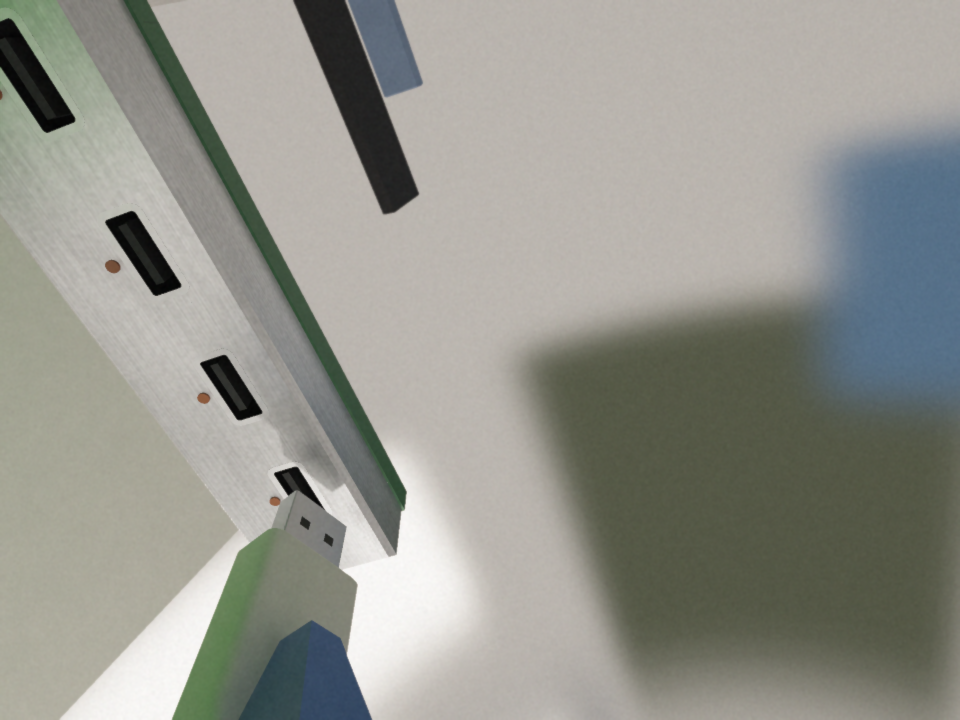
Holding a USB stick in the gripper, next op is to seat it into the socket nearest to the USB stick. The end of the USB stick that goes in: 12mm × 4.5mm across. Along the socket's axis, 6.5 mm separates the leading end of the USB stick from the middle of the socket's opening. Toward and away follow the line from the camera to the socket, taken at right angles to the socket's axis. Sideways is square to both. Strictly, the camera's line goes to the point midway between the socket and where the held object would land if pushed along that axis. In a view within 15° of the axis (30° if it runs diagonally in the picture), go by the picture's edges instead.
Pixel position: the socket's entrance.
[300, 493]

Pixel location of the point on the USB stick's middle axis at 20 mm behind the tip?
[288, 611]

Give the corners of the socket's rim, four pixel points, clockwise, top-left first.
[272, 472], [297, 465], [327, 512], [303, 519]

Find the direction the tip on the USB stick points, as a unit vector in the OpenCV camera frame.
[-0.06, -0.49, 0.87]

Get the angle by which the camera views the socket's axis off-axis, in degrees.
44°

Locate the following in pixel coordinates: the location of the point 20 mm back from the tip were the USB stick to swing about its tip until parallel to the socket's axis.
[285, 611]

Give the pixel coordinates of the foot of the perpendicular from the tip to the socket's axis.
[292, 518]

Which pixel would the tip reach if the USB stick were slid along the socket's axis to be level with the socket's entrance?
[321, 489]

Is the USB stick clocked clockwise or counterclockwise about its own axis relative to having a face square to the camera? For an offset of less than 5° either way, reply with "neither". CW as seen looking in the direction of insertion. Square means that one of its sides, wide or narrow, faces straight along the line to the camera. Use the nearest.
clockwise

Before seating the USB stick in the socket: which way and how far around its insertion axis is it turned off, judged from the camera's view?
counterclockwise 21°

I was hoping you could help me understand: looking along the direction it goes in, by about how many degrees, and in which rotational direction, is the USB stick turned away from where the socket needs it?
21° counterclockwise

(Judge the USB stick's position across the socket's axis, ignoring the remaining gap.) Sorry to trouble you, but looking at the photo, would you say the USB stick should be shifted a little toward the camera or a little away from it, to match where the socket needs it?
away

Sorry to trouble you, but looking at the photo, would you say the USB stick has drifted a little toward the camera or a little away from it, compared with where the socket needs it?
toward

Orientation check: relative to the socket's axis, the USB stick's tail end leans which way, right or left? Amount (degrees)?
right, 1°

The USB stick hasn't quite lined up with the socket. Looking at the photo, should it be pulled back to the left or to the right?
It should be pulled back to the left.

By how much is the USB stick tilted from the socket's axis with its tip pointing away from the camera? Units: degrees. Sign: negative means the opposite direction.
1
